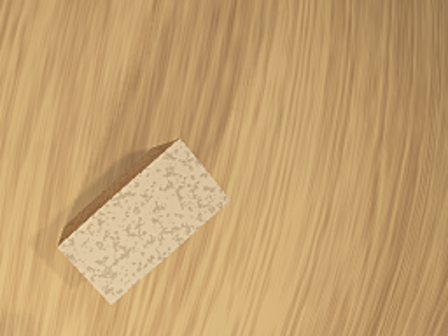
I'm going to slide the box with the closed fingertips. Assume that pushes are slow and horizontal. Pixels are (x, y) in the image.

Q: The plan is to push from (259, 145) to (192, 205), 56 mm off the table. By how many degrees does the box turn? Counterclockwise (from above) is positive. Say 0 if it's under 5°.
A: -10
